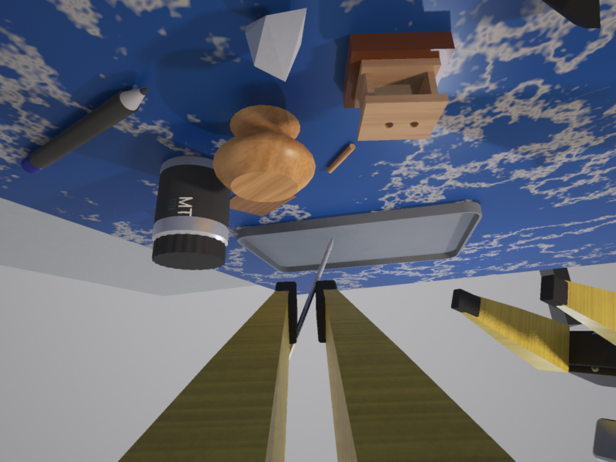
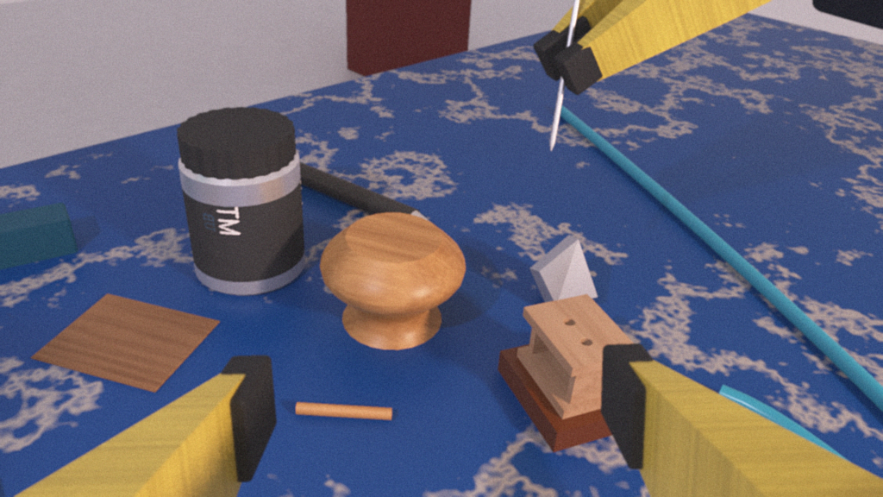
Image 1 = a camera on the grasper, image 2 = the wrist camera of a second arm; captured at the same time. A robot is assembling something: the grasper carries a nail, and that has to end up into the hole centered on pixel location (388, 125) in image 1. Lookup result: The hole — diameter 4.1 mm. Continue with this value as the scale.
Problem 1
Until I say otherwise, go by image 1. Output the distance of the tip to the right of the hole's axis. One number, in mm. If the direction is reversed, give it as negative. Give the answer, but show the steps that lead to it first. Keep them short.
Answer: Tip at (332, 238), hole at (388, 125)
Gap along the axis ≈ 54.0 mm
Pushed straight in, it lands at (326, 126)
Its miss has a component of 62.1 px left
Scale that way ≈ 2.21 px/mm
Offset = 62.1 / 2.21 = 28.1 mm
Final answer: -28.1

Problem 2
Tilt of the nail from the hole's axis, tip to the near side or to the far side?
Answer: far side

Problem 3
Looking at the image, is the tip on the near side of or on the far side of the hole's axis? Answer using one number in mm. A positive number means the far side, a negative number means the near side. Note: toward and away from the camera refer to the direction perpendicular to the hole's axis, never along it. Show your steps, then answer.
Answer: Image 1: tip at (332, 238), hole at (388, 125)
Image 2: tip at (550, 151), hole at (569, 321)
Let g be the gap along the axis, d the offset away from image 1's camera, and s the offset to the right in image 1
s ≈ -28.1 mm
In image 1 it looks 39.5 mm out along the axis: 0.82 g + 0.57 d + 0.06 s = 39.5
In image 2 it looks 57.0 mm out along the axis: 0.8 g - 0.44 d - 0.4 s = 57.0
Solving: g = 54.1 mm, d = -5.6 mm
Final answer: -5.6

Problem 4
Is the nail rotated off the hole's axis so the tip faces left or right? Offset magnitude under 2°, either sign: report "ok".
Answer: right
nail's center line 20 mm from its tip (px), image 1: (317, 279)
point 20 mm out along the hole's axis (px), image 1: (393, 163)
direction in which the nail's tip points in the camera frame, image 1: [0.33, -0.76, 0.55]
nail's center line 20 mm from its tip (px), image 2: (560, 93)
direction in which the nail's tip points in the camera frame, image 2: [-0.16, 0.98, 0.11]
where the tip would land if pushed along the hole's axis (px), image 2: (532, 277)

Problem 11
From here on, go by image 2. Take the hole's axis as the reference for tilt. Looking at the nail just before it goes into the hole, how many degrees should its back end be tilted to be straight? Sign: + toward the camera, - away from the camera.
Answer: +26°

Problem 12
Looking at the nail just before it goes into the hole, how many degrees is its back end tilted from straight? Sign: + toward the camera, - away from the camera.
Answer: -26°
